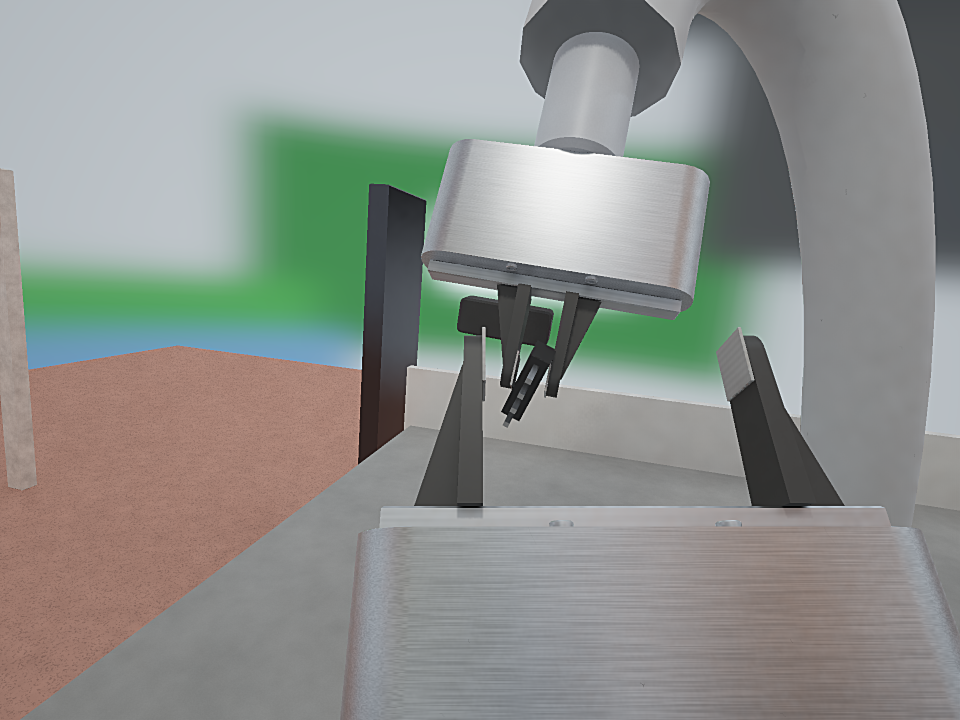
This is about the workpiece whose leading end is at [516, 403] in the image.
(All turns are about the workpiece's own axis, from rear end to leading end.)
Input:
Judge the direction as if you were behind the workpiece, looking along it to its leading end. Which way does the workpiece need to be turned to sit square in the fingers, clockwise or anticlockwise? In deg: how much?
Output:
15.8° clockwise
